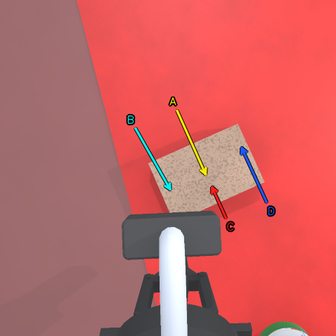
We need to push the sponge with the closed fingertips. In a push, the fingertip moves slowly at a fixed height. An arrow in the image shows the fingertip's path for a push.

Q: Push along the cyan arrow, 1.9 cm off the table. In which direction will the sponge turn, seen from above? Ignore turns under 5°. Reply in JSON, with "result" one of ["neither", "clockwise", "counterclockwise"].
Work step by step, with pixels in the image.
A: The push goes from (135, 128) to (170, 189).
In the image, it goes mostly down.
The center of mass is at (205, 172).
The push's line passes left of the center of mass.
Pushing down, left of the center of mass, turns it counterclockwise.
Answer: {"result": "counterclockwise"}
